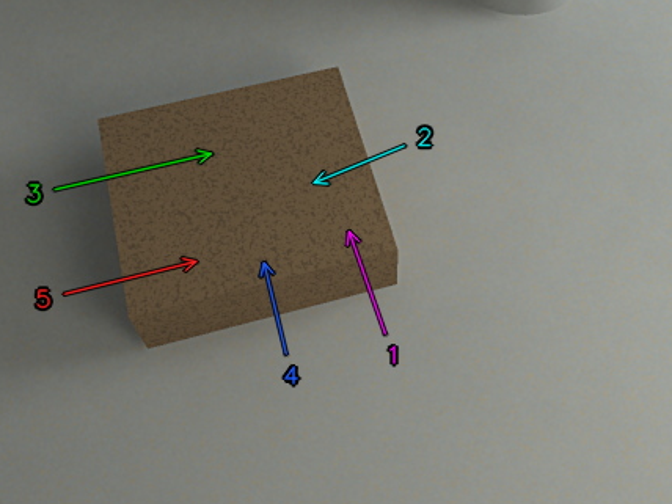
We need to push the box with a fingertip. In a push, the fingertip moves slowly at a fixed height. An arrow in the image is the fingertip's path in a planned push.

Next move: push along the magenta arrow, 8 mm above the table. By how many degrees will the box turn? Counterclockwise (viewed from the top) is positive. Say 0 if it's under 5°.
17
